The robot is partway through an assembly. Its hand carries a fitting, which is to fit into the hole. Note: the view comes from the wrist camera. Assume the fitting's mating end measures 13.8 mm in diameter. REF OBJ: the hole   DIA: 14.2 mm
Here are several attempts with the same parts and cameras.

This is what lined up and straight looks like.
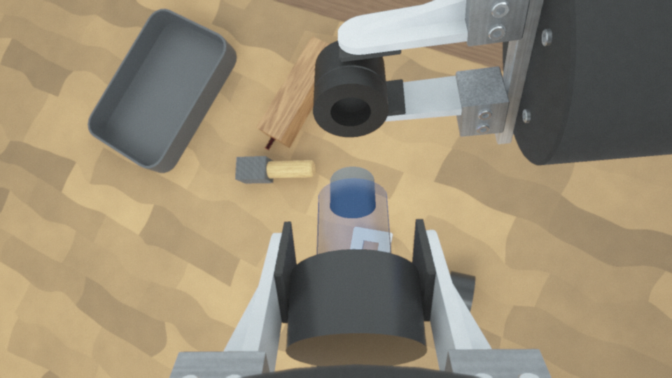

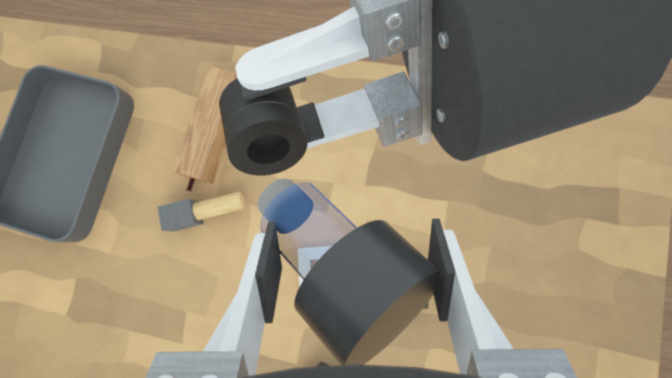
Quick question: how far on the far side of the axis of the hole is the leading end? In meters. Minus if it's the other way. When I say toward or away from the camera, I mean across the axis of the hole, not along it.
0.0009

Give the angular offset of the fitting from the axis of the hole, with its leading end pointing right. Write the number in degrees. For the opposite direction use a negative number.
-24.4

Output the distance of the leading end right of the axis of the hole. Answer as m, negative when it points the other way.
-0.0013

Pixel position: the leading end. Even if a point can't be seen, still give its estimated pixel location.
[275, 195]

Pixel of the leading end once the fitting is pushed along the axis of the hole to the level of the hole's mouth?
[265, 152]

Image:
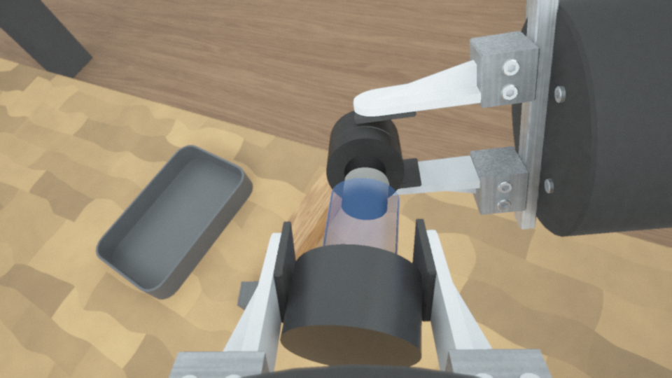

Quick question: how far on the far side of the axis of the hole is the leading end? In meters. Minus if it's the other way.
-0.0037

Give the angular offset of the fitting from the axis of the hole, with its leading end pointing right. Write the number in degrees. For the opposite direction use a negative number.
5.9

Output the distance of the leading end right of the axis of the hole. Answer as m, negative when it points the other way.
0.0005

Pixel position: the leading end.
[366, 181]

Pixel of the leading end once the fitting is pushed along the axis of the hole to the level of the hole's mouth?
[366, 163]

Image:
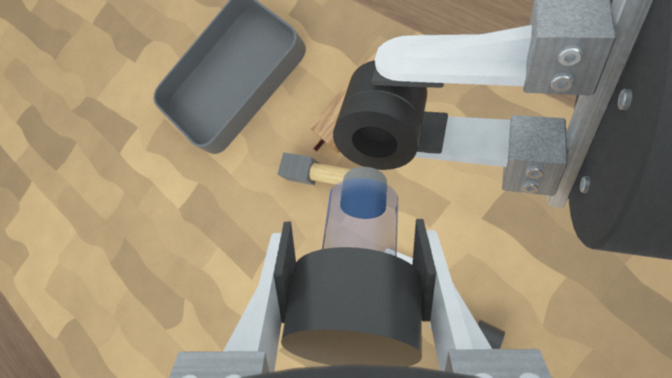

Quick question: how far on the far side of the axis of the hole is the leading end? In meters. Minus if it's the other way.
0.0081

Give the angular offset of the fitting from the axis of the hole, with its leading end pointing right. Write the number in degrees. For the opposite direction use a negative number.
-7.7

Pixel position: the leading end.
[365, 179]

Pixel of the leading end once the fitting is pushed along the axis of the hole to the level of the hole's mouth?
[370, 158]
